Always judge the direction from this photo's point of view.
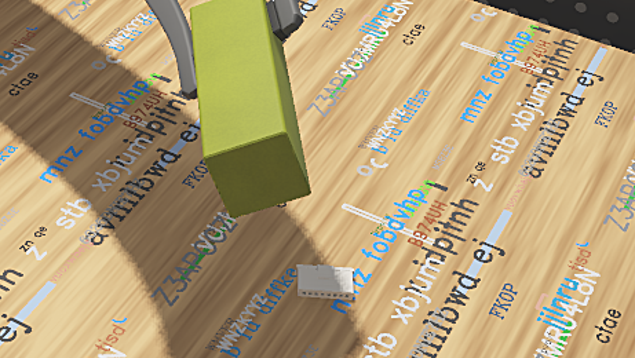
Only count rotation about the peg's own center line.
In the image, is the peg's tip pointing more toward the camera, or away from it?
toward

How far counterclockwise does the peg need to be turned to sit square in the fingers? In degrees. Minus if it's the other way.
18.7

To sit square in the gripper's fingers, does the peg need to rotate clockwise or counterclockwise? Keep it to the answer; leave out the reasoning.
counterclockwise
